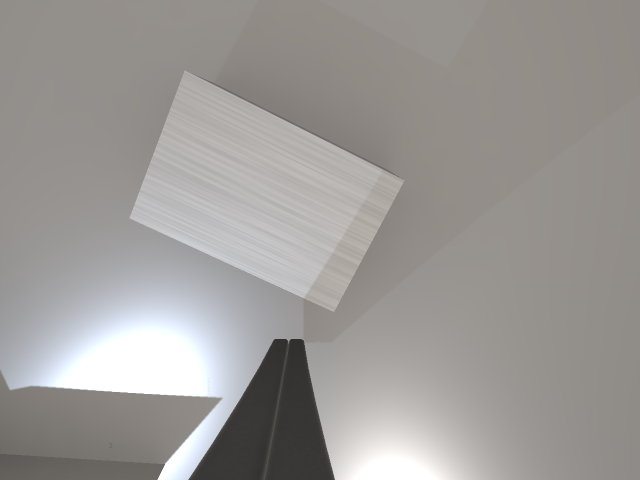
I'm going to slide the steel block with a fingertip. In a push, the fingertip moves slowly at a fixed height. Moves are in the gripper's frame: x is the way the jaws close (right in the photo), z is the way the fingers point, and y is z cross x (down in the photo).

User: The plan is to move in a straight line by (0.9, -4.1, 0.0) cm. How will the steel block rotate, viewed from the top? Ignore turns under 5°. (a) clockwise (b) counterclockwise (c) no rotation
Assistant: b

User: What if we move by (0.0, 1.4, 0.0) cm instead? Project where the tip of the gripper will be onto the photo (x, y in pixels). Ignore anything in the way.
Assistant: (289, 405)

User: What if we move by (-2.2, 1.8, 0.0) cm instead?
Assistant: (215, 417)
